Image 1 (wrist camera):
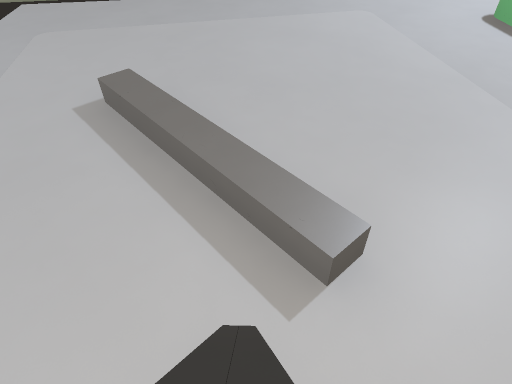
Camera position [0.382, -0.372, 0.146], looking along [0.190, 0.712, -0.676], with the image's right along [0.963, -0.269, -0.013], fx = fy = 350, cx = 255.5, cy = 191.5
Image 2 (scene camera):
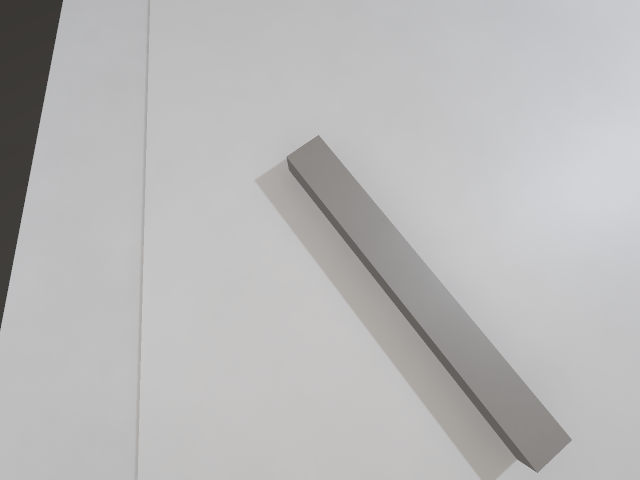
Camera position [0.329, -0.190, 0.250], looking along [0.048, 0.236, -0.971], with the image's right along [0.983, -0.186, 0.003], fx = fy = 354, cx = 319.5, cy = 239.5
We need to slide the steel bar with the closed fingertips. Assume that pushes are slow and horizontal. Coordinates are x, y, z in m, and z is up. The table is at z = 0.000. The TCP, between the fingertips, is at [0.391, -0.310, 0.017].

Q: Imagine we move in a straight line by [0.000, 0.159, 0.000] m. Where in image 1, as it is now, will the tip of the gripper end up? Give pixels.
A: [186, 120]

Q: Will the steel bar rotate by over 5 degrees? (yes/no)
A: no

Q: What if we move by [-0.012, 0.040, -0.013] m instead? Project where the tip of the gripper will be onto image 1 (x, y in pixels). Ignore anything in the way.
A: [196, 273]

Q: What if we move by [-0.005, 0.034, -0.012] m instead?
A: [213, 278]
